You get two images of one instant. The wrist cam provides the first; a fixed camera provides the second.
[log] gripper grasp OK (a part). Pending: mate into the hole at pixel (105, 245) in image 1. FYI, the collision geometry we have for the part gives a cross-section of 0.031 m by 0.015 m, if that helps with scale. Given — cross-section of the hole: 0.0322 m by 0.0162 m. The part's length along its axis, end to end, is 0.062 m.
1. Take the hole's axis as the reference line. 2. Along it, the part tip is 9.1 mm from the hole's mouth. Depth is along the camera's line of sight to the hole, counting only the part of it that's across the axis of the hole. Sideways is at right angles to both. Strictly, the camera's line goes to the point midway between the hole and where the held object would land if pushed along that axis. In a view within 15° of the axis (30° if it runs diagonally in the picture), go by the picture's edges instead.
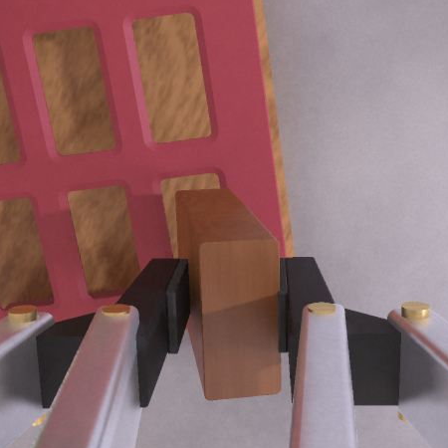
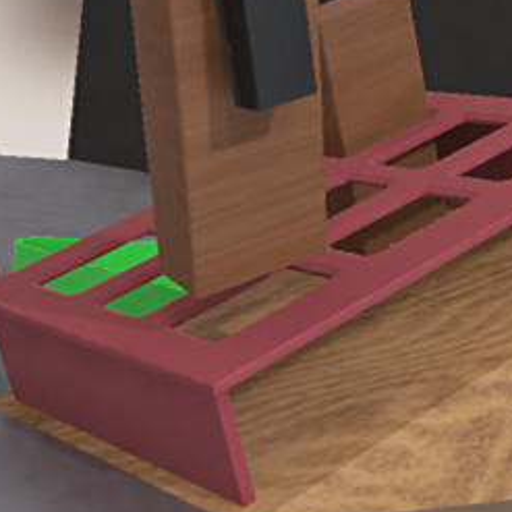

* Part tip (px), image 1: x=205, y=246
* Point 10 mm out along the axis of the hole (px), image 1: x=98, y=256
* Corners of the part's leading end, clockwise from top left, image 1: x=174, y=190, x=231, y=187, x=235, y=299, x=180, y=303
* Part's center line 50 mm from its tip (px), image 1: x=232, y=302
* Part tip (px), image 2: x=244, y=261
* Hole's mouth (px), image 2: x=176, y=276
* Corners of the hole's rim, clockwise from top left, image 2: x=96, y=300, x=210, y=242, x=255, y=253, x=138, y=314
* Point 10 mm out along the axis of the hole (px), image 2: x=164, y=234
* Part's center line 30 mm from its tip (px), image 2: x=233, y=119
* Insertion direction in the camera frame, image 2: [0.23, 0.89, 0.40]
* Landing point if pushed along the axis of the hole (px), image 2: x=254, y=302
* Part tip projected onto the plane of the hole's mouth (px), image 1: x=207, y=236
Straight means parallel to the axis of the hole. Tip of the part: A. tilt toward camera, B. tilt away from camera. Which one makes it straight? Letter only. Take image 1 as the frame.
A
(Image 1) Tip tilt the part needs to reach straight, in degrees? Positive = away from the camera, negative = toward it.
-8.2°
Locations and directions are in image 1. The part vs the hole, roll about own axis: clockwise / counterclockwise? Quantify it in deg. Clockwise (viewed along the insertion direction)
Clockwise, 6.8 degrees
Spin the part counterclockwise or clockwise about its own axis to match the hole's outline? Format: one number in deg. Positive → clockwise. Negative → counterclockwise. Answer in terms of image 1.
-6.8
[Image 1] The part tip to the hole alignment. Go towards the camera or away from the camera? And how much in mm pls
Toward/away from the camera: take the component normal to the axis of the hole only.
Away, 14 mm
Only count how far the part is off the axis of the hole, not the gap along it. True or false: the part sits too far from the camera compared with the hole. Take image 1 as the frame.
False
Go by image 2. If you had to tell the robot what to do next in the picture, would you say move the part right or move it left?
I'd say move it left.
